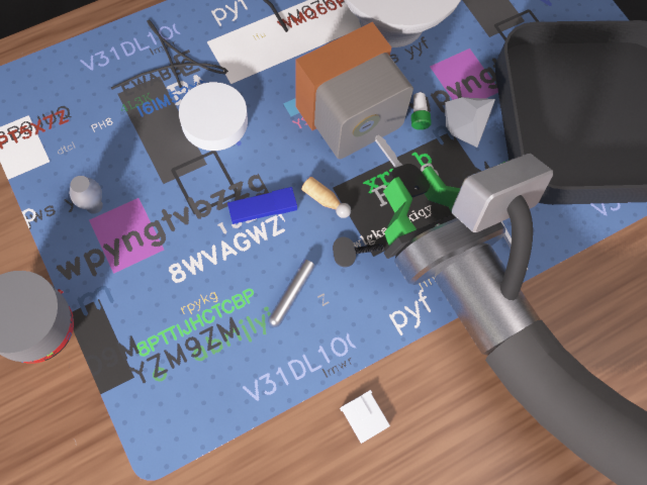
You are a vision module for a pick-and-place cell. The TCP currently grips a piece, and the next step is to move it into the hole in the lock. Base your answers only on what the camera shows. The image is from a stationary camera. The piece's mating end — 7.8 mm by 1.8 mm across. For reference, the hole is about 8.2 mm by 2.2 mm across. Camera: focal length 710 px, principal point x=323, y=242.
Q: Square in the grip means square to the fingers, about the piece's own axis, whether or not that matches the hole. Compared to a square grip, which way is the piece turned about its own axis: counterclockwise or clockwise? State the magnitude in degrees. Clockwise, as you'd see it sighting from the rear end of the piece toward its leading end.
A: Can't tell exactly from this view: probably between 32° clockwise and 16° counterclockwise. A closer look or another angle would help.
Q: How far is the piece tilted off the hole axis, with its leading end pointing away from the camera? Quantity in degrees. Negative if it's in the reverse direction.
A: +2
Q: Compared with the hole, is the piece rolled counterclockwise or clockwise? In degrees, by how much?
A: Unclear from this view: probably between 60° clockwise and 12° clockwise. A closer look or another angle would help.
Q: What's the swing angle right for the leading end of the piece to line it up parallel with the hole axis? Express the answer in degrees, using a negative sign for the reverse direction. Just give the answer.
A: +1
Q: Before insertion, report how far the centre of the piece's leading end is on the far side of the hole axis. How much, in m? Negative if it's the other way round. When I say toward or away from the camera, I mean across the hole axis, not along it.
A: +0.0026
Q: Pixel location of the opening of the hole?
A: x=366, y=126
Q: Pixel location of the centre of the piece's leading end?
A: x=377, y=136
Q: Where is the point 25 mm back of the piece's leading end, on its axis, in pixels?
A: x=394, y=159
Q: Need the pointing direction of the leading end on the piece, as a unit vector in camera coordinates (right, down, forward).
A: [-0.52, -0.79, 0.32]
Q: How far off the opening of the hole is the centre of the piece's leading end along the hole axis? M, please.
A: 0.0110 m
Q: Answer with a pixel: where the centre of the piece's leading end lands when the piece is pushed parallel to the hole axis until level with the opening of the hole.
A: x=369, y=125
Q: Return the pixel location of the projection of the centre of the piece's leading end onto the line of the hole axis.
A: x=374, y=136
